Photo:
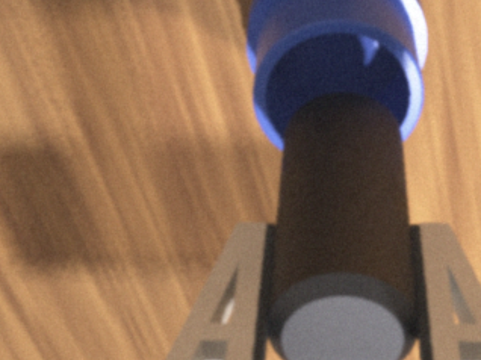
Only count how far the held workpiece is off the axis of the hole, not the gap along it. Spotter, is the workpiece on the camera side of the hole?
No
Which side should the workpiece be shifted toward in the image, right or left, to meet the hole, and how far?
Left, 1 mm
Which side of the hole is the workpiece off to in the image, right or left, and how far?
Right, 1 mm
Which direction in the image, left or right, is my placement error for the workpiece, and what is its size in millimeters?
Right, 1 mm
